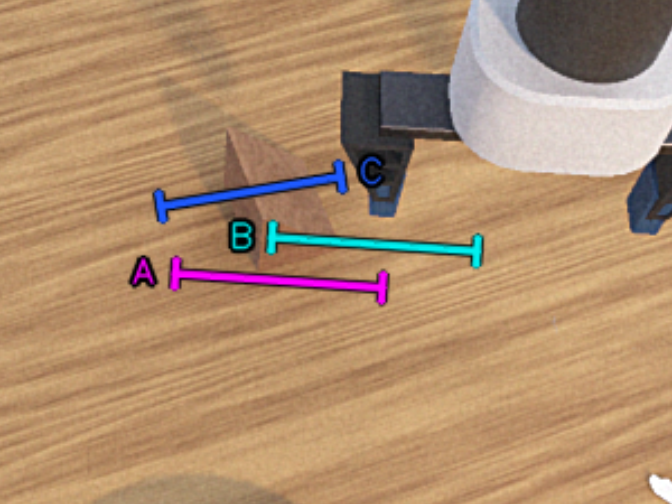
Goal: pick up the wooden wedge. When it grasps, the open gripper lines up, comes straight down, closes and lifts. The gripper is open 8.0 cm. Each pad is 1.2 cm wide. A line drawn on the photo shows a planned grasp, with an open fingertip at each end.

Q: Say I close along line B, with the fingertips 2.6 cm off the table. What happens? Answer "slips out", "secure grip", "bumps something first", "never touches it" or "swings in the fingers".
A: bumps something first
